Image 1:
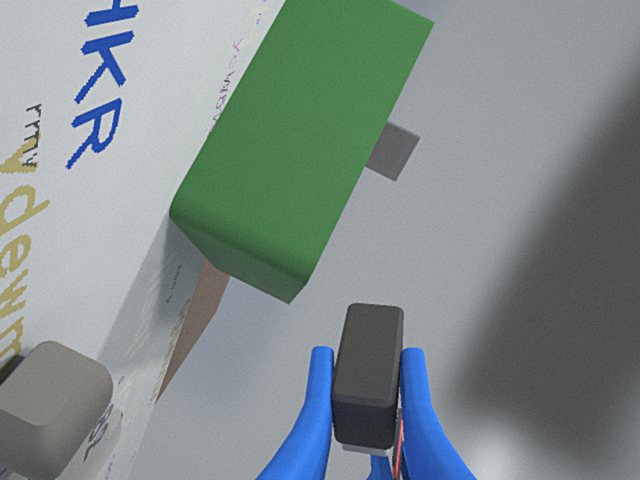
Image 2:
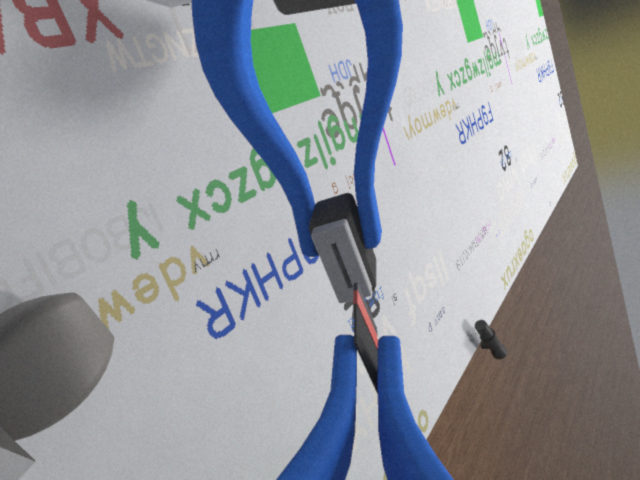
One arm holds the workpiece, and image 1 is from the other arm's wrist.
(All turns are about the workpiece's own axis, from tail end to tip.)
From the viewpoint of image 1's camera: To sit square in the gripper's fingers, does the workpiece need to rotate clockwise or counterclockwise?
counterclockwise
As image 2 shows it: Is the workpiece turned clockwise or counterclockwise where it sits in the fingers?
counterclockwise
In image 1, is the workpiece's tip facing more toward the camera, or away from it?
toward
